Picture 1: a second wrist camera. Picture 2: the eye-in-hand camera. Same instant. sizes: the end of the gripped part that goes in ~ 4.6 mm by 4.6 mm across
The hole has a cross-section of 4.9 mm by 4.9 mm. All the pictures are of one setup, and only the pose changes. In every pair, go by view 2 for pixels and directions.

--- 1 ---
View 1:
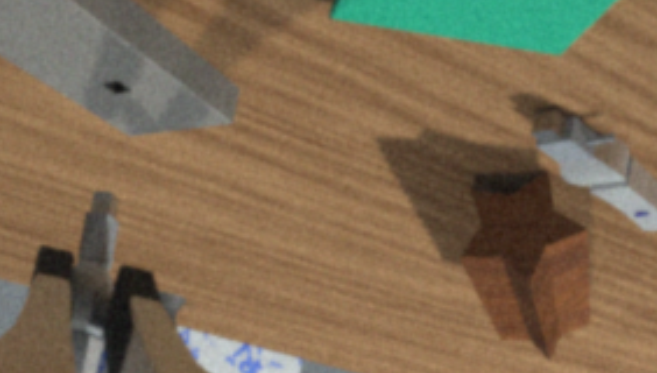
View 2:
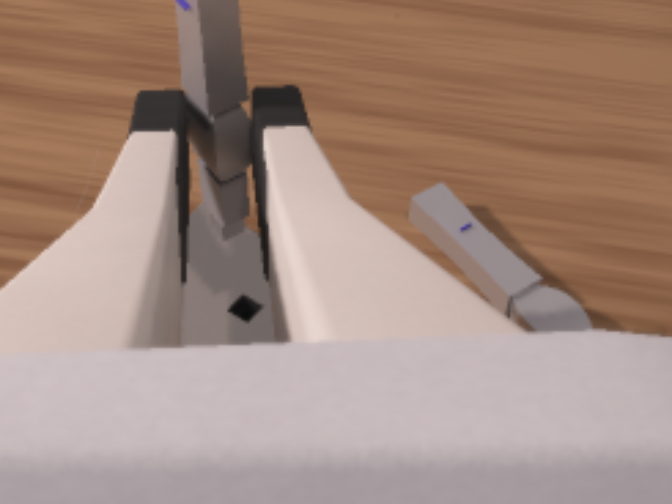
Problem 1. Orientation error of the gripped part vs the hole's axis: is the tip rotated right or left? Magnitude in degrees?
Right, 2°
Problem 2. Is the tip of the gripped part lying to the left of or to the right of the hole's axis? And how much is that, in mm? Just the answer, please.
Left, 2.7 mm
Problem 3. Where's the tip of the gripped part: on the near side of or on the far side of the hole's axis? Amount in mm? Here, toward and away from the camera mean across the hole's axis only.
Near side, 1.3 mm
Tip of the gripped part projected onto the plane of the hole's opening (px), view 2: [232, 314]

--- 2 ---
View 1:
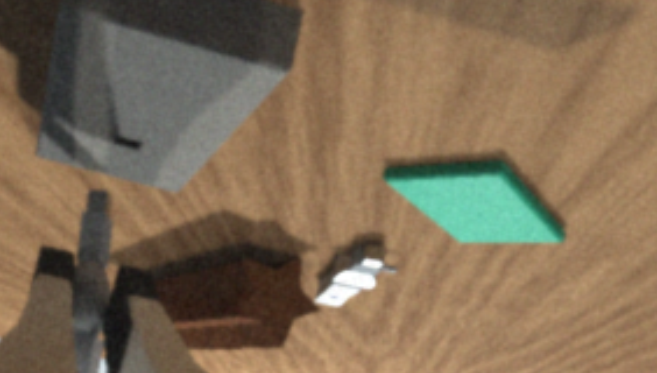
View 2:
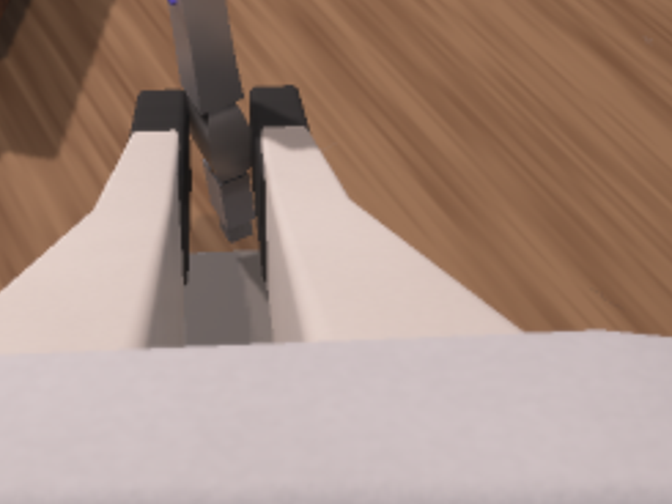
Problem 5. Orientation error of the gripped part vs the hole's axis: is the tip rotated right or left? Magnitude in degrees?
Right, 6°
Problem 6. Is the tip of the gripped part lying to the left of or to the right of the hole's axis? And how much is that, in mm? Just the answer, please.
Right, 1.0 mm
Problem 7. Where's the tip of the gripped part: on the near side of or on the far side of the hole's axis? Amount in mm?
Far side, 26.5 mm
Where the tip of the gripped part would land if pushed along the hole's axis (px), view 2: [236, 245]

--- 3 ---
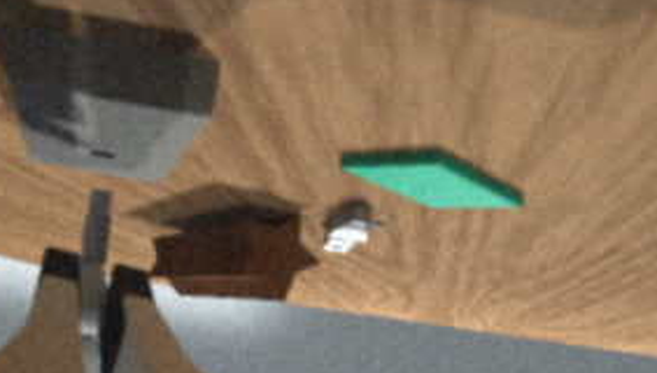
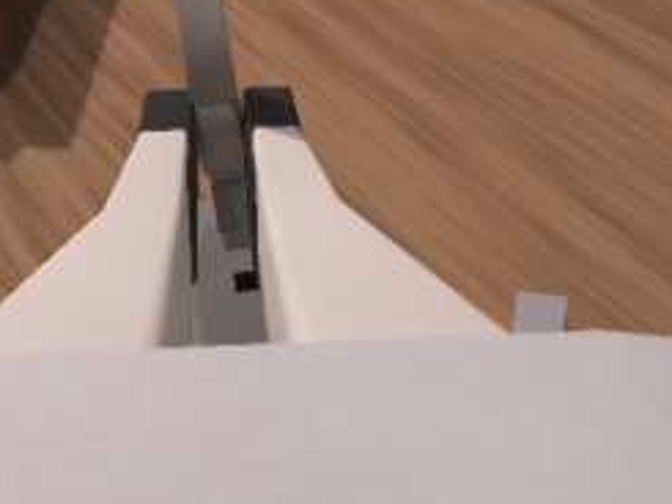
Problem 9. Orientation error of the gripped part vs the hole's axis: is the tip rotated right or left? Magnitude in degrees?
Right, 2°
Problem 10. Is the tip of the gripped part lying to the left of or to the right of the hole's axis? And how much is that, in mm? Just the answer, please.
Left, 1.2 mm
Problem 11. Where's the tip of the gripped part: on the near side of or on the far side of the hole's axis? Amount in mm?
Far side, 2.7 mm
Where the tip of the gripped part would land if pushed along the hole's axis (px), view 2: [241, 271]

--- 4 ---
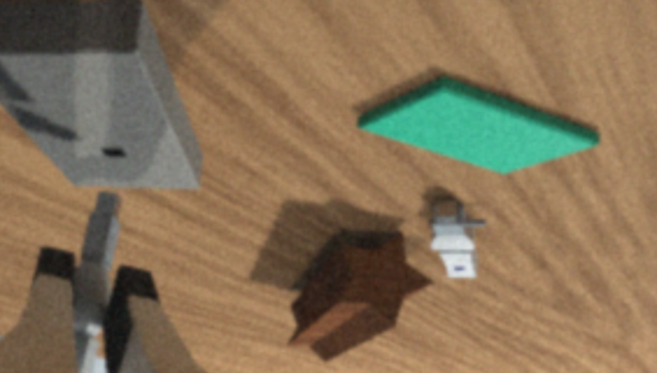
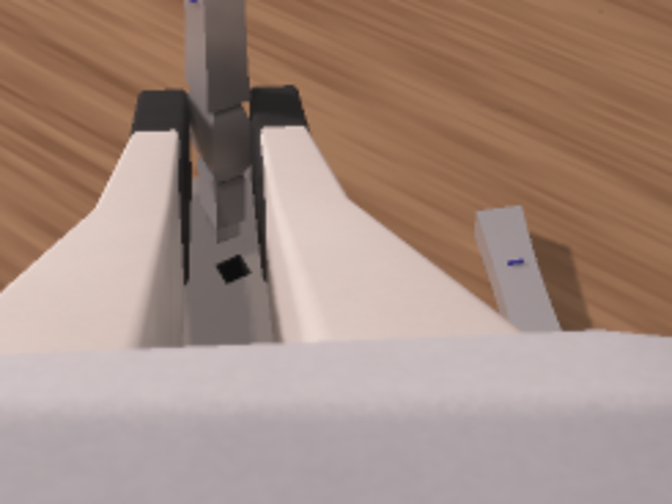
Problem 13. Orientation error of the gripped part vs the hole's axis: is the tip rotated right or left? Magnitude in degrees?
Left, 6°
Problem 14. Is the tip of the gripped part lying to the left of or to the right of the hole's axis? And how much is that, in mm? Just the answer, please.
Left, 0.5 mm
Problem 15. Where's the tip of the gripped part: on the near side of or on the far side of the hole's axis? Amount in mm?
Far side, 1.5 mm
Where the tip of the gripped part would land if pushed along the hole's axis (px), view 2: [229, 263]
